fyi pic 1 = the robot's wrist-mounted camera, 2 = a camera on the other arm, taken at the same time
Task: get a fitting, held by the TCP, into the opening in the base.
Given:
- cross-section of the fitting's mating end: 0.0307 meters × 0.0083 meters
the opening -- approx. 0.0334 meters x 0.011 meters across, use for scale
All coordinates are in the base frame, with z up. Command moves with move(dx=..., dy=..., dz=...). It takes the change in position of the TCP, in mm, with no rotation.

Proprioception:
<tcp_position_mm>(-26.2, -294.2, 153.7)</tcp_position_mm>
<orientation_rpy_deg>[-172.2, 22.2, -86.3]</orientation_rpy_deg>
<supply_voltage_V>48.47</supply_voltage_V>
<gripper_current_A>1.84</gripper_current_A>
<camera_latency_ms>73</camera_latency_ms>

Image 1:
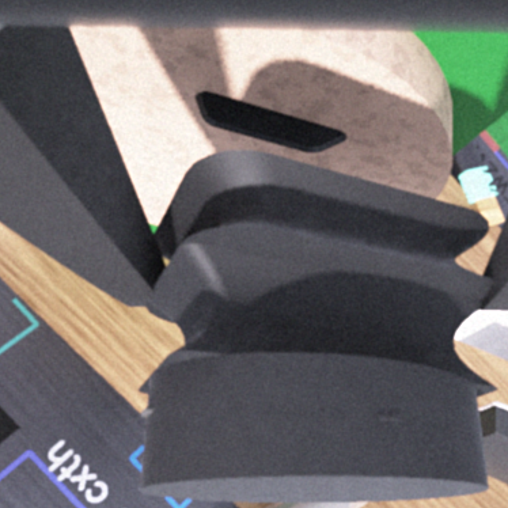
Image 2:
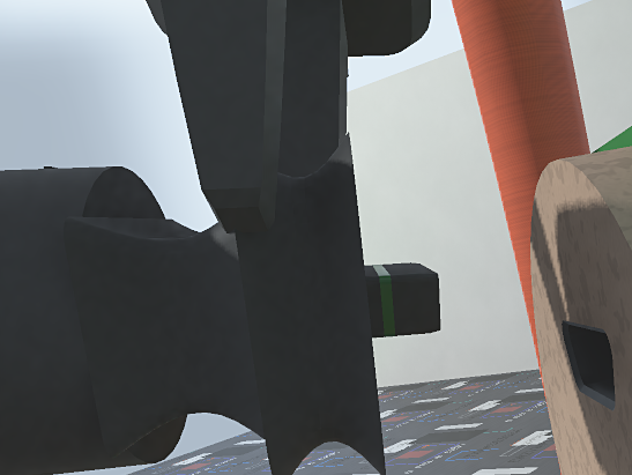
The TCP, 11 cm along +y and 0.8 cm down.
move(dx=0.0, dy=110.0, dz=-8.0)
